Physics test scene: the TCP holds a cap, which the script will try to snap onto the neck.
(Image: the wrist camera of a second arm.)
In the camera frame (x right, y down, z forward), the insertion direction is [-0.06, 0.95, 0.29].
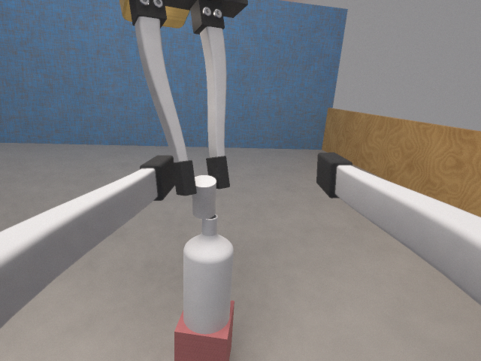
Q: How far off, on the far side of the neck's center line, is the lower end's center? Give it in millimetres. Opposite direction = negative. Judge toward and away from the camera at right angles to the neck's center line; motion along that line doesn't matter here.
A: 2.2

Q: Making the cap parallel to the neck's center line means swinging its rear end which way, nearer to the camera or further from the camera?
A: Further

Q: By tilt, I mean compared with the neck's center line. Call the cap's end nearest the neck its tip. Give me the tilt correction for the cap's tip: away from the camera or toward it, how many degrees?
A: Toward the camera, 11.3°
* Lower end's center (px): (204,212)
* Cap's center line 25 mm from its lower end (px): (204,181)
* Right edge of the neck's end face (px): (217,216)
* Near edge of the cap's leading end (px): (203,219)
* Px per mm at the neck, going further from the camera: 0.6
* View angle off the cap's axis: 53.9 deg
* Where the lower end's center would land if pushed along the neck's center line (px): (204,214)
